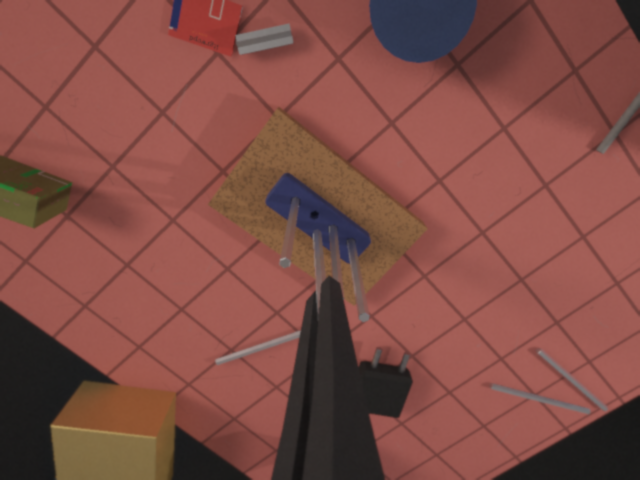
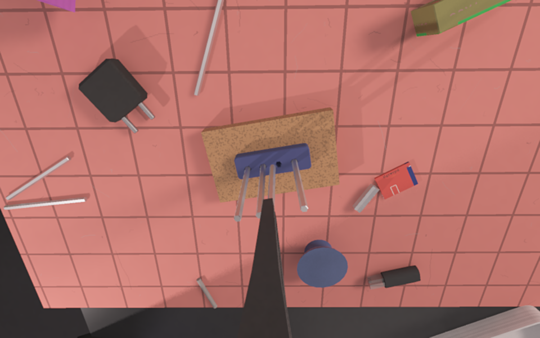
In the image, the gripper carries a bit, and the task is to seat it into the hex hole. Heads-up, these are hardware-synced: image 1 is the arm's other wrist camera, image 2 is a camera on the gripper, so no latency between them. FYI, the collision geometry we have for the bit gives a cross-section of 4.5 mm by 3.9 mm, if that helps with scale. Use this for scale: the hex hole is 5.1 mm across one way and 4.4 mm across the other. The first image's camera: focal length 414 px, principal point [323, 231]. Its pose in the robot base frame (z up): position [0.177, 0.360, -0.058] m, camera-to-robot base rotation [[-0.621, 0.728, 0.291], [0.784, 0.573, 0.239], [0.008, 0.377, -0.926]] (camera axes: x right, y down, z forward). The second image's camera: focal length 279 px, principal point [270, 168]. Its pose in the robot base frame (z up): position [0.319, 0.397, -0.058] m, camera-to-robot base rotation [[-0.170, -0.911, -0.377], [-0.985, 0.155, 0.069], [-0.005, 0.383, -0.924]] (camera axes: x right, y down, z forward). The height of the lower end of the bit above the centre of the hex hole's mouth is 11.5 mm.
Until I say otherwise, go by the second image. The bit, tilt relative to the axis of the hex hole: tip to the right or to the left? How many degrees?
1 degree right
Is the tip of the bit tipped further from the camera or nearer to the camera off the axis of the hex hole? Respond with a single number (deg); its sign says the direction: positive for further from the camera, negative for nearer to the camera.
-2
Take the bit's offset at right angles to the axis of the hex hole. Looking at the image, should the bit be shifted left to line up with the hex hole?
No
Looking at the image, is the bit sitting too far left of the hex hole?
Yes
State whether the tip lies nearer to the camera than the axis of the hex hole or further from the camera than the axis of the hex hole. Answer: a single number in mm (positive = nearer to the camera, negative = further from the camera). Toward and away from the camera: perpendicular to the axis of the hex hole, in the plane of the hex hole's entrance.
2.8
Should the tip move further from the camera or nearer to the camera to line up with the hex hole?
Further
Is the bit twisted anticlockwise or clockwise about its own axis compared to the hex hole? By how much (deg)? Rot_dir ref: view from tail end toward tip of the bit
Unclear from this view: probably between 18 degrees clockwise and 11 degrees anticlockwise. A closer look or another angle would help.
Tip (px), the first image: [317, 232]
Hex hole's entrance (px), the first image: [314, 215]
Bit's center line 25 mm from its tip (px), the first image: [318, 253]
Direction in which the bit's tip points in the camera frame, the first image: [-0.04, -0.37, 0.93]
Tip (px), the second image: [272, 166]
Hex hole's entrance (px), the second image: [278, 164]
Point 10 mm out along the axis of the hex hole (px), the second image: [278, 169]
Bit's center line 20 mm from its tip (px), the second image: [272, 178]
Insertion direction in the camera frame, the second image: [0.00, -0.38, 0.92]
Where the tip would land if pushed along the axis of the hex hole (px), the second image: [272, 161]
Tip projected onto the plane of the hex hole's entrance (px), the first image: [317, 224]
